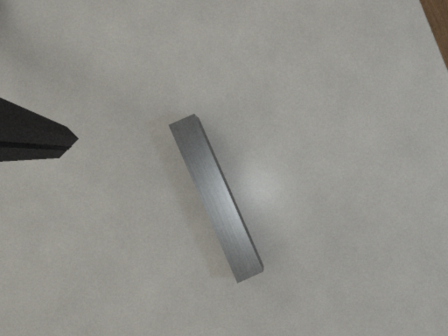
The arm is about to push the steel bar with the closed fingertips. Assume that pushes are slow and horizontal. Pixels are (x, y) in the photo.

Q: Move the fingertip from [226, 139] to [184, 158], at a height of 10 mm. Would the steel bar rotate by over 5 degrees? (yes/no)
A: yes
